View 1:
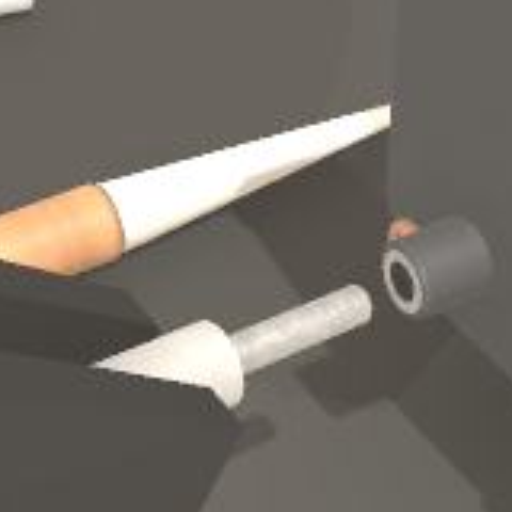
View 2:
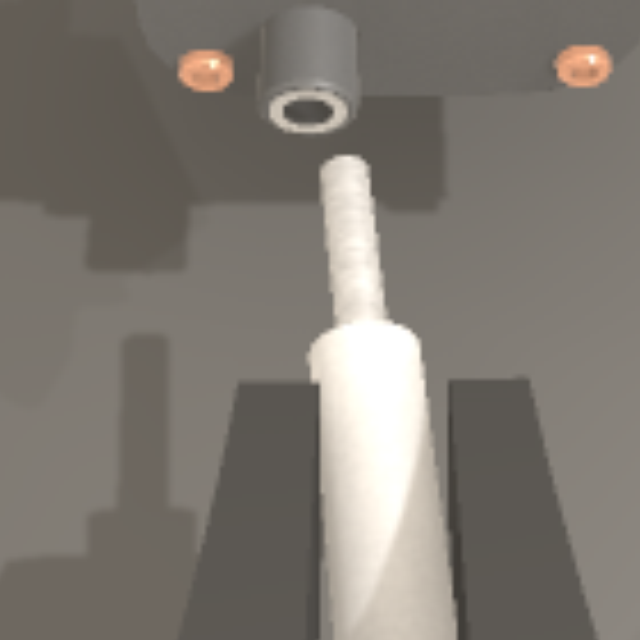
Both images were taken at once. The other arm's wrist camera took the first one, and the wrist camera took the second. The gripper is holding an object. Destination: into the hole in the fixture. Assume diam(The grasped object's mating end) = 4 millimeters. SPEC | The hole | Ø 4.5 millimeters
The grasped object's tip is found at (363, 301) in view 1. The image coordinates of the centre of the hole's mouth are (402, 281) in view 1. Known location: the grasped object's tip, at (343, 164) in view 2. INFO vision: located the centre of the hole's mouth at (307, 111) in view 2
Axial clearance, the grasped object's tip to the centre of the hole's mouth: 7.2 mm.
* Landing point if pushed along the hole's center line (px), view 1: (422, 277)
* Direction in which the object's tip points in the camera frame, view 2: [-0.10, -0.73, 0.68]
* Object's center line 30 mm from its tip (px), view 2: (380, 493)
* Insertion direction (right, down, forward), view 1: [0.86, -0.39, 0.33]
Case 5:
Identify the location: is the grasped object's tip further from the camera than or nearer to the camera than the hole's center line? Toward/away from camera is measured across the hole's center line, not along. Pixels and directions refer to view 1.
Nearer
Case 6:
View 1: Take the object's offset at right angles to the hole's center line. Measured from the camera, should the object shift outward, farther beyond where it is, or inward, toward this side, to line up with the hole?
Outward
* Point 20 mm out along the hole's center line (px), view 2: (304, 318)
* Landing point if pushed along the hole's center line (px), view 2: (343, 93)
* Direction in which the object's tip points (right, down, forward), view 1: [0.81, -0.39, 0.45]
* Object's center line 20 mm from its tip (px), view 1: (199, 370)
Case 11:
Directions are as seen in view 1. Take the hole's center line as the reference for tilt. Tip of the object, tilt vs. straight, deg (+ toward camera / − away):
-7°
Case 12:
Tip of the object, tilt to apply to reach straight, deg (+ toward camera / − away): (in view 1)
7°
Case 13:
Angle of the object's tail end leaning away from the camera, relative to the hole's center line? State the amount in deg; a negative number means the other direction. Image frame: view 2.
-5
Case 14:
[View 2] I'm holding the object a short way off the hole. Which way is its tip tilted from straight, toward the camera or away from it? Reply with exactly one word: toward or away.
away
